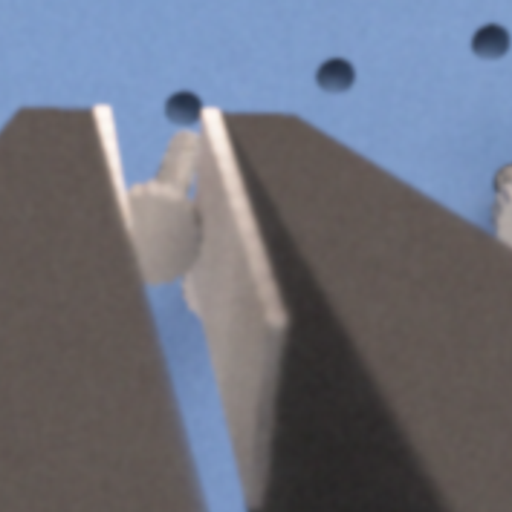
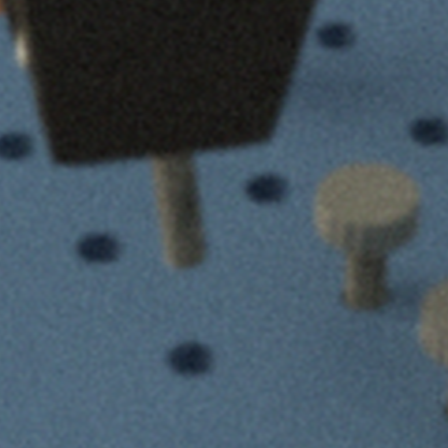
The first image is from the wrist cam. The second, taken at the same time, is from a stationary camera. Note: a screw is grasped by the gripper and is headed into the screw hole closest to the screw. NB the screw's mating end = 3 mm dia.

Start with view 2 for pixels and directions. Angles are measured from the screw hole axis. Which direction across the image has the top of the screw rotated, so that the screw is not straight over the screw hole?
Left
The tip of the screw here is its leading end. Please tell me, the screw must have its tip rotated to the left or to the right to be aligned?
To the left.
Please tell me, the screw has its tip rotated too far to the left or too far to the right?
Too far to the right.
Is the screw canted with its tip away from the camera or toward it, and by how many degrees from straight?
Tip away from the camera, 11°
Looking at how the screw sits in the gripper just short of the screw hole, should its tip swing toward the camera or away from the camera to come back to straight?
Its tip should swing 11° toward the camera.
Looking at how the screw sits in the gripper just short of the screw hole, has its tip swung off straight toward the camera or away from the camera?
Its tip has swung 11° away from the camera.
